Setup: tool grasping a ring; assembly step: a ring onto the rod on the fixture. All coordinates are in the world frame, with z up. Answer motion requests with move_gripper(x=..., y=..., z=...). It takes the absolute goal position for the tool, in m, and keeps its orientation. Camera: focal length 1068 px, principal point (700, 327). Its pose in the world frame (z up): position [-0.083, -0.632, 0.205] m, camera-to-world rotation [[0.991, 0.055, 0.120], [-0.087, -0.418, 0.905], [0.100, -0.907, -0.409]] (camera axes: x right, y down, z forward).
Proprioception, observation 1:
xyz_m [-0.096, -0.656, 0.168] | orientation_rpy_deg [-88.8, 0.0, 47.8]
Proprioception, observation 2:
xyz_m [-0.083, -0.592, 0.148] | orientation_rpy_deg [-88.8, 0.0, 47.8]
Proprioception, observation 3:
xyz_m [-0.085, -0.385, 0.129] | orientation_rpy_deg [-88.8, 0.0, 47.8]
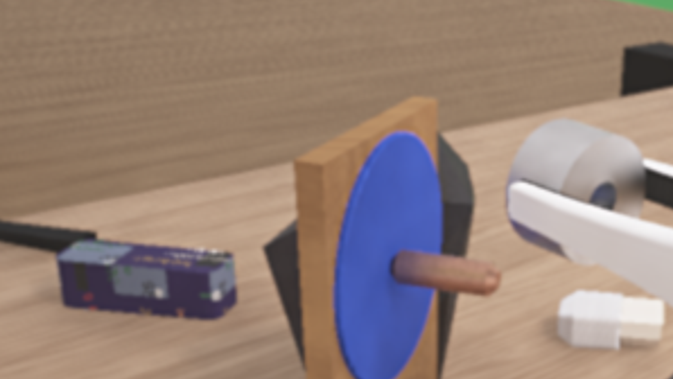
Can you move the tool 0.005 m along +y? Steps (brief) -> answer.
Now at [-0.085, -0.385, 0.129]
Move by [0.000, 0.005, 0.000]
x: -0.085 + 0.000 = -0.085
y: -0.385 + 0.005 = -0.380
z: 0.129 + 0.000 = 0.129
Final answer: move_gripper(x=-0.085, y=-0.380, z=0.129)
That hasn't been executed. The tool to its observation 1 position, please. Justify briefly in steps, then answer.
Now at [-0.085, -0.385, 0.129]
Move by [-0.011, -0.271, 0.039]
x: -0.085 - 0.011 = -0.096
y: -0.385 - 0.271 = -0.656
z: 0.129 + 0.039 = 0.168
Final answer: move_gripper(x=-0.096, y=-0.656, z=0.168)
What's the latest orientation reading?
[-88.8, 0.0, 47.8]
